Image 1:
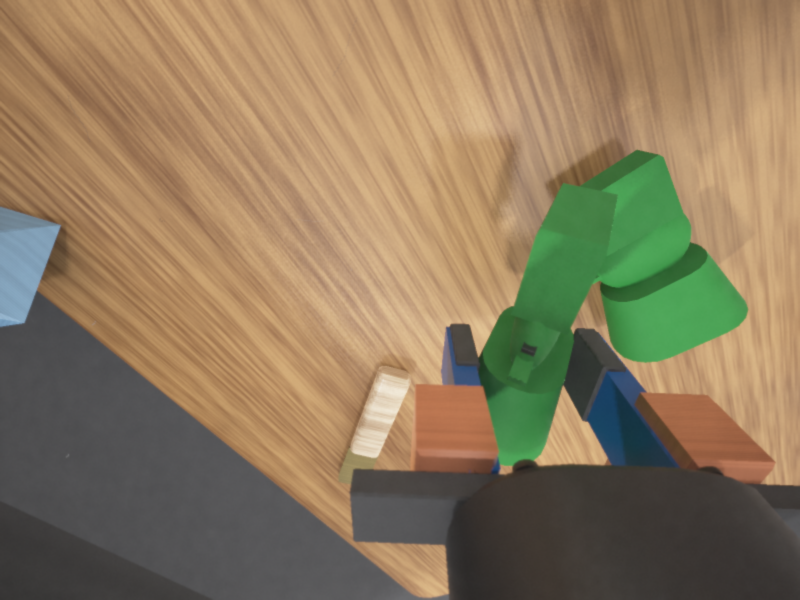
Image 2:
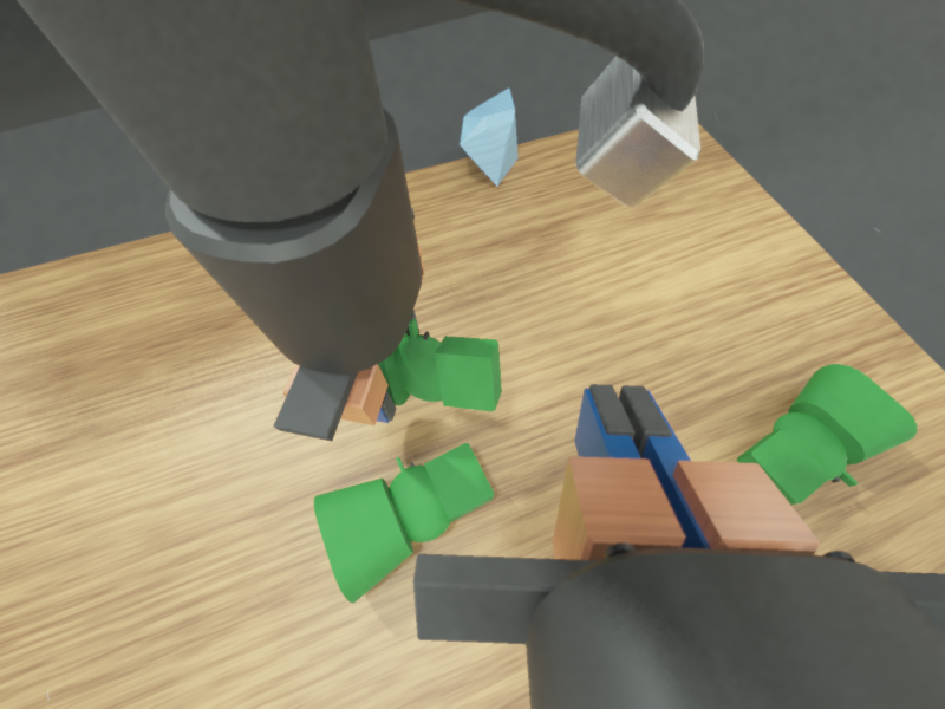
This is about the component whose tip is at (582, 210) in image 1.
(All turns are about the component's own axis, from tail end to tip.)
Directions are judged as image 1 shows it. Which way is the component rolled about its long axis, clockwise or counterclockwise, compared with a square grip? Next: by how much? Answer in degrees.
Clockwise, 27.2 degrees

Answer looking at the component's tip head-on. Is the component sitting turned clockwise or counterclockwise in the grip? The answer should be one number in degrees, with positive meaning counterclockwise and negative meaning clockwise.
-27.2

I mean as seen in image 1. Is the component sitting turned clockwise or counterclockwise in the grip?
Clockwise
